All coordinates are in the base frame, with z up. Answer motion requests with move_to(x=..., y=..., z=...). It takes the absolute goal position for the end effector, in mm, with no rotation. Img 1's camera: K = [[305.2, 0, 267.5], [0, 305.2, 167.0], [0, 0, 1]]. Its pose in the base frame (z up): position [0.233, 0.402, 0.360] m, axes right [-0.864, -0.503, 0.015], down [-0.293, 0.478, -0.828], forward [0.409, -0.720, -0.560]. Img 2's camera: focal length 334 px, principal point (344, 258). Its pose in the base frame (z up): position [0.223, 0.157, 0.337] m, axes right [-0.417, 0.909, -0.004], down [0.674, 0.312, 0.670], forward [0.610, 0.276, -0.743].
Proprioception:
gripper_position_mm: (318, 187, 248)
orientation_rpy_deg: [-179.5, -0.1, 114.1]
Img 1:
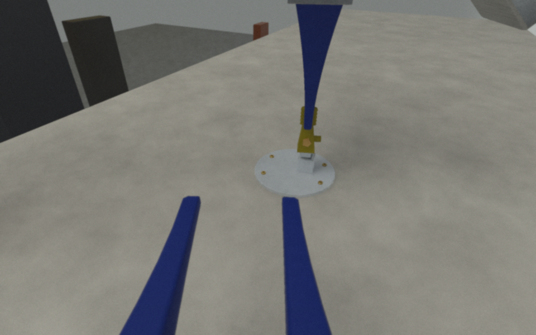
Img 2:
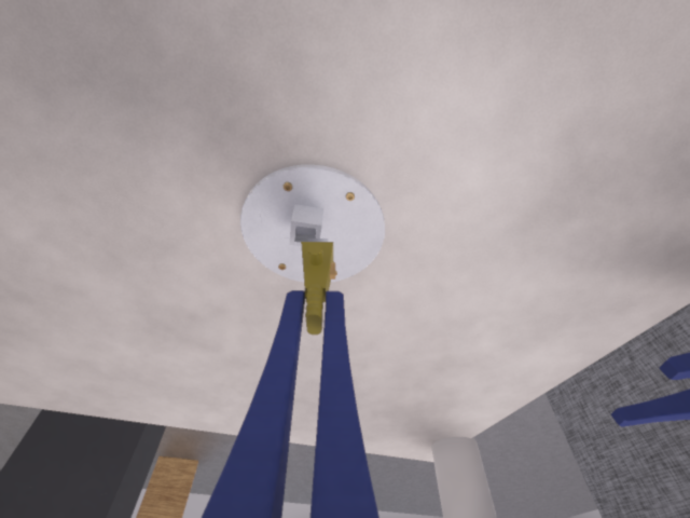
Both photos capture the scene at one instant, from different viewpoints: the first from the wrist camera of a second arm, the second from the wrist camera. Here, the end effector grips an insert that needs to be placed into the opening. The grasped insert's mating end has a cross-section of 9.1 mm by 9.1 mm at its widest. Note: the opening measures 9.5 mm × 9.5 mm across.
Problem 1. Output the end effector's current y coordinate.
187

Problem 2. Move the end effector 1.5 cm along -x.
move_to(x=303, y=187, z=248)
